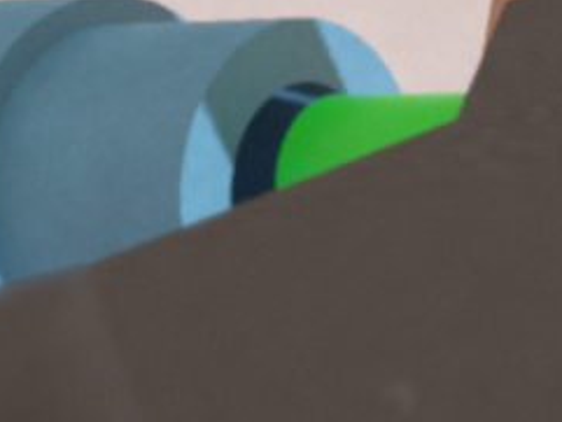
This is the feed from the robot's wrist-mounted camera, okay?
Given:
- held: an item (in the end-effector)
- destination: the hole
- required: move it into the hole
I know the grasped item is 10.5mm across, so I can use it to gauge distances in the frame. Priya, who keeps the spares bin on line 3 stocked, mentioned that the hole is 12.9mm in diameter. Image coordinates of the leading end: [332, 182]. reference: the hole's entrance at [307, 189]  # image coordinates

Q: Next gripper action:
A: It's lined up and straight, so slide it straight in.

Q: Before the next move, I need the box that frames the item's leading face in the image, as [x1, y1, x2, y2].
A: [273, 98, 387, 267]

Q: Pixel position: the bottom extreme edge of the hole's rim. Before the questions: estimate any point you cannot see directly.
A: [303, 299]

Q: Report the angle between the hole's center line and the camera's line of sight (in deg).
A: 47

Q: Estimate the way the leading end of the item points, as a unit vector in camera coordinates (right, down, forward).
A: [-0.85, 0.08, 0.52]

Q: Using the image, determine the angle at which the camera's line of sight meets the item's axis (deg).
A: 48

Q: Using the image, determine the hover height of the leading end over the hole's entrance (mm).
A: 1.2
